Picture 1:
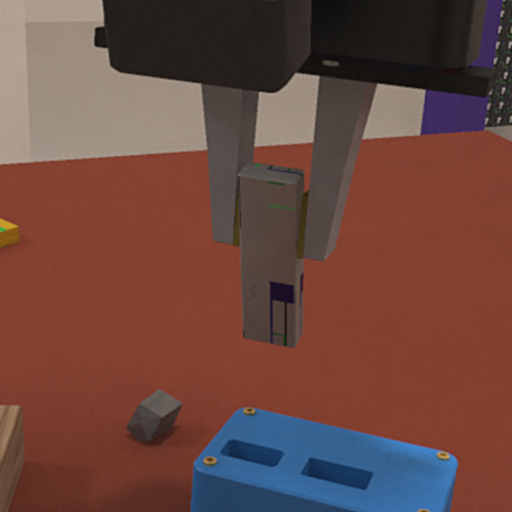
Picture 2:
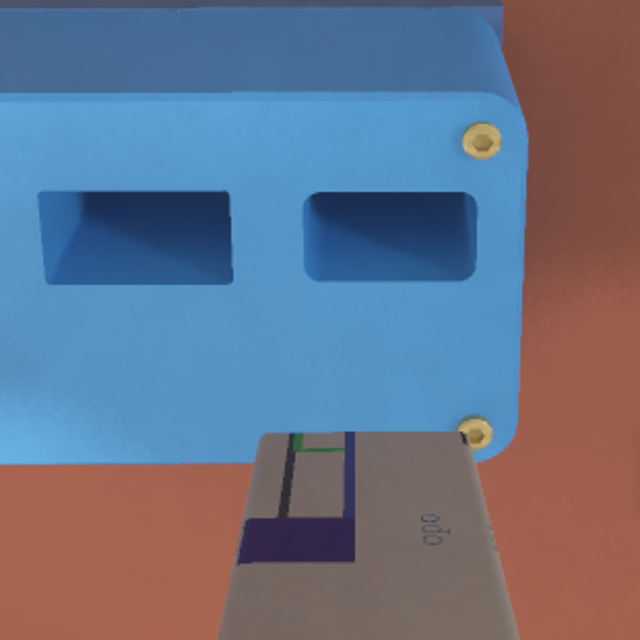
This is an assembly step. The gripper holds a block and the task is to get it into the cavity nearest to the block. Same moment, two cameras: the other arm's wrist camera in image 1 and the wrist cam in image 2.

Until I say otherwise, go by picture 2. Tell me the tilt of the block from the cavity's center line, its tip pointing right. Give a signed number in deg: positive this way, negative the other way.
-1
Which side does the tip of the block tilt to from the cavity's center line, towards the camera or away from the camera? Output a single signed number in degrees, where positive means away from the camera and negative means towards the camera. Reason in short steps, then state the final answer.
If it were straight, the block would be seen about 37° from end-on
It's seen about 22° from end-on
Its back end leans 37 - 22 = 15° towards the camera, so its tip points away from the camera
Answer: +15
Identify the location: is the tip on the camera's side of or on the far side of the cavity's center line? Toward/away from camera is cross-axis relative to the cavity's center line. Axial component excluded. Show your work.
Picture 2: tip at (364, 482), cavity at (390, 237)
Picture 1: tip at (272, 336), cavity at (252, 452)
Let g be the gap along the axis, d the offset away from picture 2's camera, and s the offset to the right in picture 2
s ≈ -3.0 mm
In picture 2 it looks 20.9 mm out along the axis: 0.44 g + 0.9 d + 0.02 s = 20.9
In picture 1 it looks 38.0 mm out along the axis: 0.87 g + 0.48 d + 0.14 s = 38.0
Solving: g = 42.9 mm, d = 2.3 mm
Answer: far side
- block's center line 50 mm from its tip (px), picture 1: (271, 203)
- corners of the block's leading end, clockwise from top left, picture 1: (252, 324), (301, 333), (293, 348), (244, 338)
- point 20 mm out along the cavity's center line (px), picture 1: (256, 400)
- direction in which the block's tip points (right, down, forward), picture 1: [0.01, 0.85, 0.53]
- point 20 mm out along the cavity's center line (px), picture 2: (393, 324)
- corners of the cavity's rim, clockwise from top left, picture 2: (302, 192), (478, 191), (475, 281), (304, 282)
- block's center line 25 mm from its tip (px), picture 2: (367, 630)
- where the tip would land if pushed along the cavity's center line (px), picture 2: (364, 253)
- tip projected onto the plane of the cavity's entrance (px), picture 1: (262, 452)
